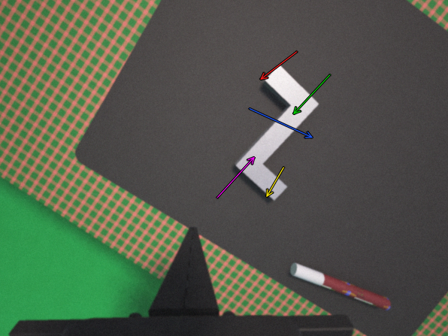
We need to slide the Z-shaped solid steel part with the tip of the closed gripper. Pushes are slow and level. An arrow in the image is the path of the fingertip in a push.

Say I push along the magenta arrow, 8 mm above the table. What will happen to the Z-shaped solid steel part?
It slides along with almost no turn.
